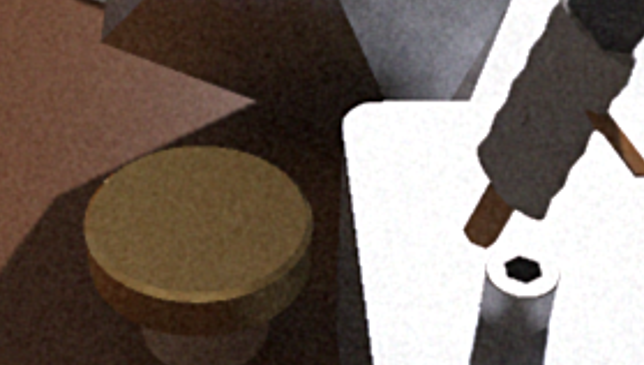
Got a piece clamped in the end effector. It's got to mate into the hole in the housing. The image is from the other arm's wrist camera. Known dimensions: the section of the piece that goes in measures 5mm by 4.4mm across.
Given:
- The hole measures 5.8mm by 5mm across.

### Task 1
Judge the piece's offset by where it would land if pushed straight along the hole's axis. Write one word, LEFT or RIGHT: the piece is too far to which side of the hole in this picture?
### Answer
LEFT

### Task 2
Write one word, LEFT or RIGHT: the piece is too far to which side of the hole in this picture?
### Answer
LEFT

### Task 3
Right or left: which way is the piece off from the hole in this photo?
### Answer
It's off to the left.

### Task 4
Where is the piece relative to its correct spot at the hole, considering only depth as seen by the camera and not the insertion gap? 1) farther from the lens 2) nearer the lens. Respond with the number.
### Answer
1

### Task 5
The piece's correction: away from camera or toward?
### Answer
Toward the camera.

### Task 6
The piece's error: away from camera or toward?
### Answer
Away from the camera.

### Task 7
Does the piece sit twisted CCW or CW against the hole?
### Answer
It sits twisted 18° CCW.

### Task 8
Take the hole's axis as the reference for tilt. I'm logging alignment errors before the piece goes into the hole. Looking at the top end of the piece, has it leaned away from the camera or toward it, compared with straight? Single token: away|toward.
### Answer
away

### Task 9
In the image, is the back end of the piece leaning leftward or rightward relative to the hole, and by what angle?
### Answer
Rightward, 18°

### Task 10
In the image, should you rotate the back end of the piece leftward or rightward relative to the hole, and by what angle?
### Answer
Leftward, 18°

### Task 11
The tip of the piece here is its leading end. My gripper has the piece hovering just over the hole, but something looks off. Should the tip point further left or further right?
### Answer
Further right.
